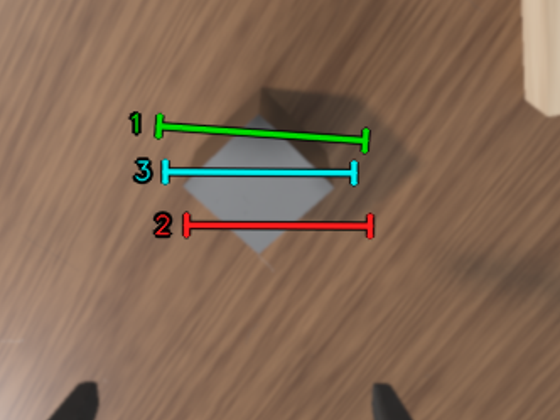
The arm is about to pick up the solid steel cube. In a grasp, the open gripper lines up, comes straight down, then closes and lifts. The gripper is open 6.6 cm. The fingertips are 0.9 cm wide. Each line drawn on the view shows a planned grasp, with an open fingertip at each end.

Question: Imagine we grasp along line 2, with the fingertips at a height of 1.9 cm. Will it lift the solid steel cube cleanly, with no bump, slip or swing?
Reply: No.
